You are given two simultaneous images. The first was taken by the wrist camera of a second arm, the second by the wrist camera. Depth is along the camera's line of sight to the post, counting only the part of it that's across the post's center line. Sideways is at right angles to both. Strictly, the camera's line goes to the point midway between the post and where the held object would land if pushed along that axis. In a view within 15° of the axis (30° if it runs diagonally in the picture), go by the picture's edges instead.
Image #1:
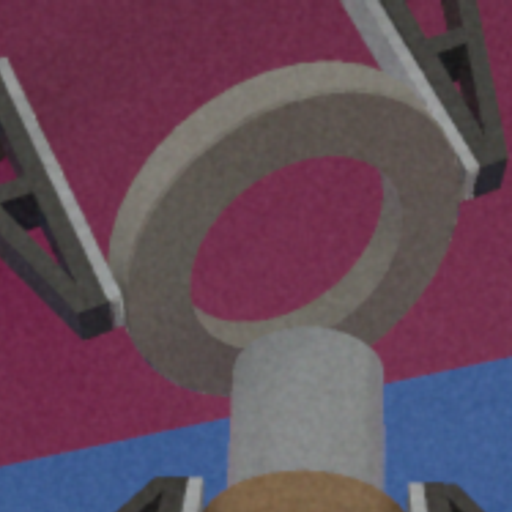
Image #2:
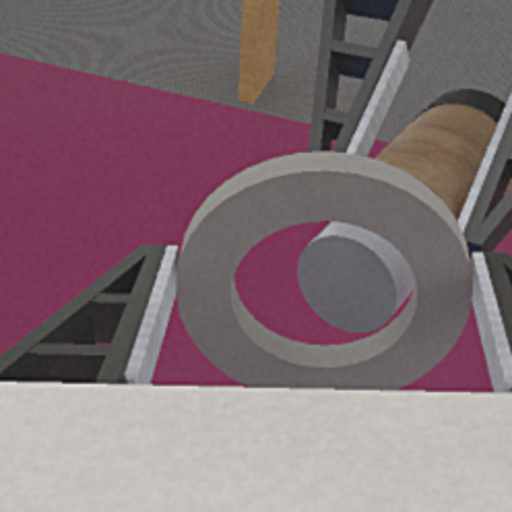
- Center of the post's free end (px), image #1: (308,376)
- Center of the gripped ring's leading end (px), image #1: (298,258)
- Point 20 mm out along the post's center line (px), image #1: (312,221)
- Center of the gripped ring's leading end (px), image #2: (324,277)
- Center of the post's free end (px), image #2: (346,285)
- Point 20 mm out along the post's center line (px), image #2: (273,365)
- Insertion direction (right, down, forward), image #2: [0.45, -0.55, 0.70]
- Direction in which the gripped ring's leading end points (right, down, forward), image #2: [0.01, -0.69, 0.73]
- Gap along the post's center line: 0.0089 m
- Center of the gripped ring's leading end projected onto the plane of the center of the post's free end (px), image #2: (355,244)
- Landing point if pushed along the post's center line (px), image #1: (295,331)
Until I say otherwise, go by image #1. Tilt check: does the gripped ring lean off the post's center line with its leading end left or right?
Right
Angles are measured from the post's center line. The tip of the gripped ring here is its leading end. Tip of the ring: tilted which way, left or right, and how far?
25.9° to the right
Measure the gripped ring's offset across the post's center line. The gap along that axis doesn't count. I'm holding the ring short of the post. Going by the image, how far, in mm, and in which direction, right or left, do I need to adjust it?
1.3 mm, right
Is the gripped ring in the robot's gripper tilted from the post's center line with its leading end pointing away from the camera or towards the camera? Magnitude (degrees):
Towards, 6.3°
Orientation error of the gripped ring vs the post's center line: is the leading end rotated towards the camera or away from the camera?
Towards
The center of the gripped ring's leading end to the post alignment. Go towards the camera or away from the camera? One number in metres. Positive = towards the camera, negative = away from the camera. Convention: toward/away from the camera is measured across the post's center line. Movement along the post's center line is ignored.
-0.0066
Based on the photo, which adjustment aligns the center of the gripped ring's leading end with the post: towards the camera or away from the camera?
Away
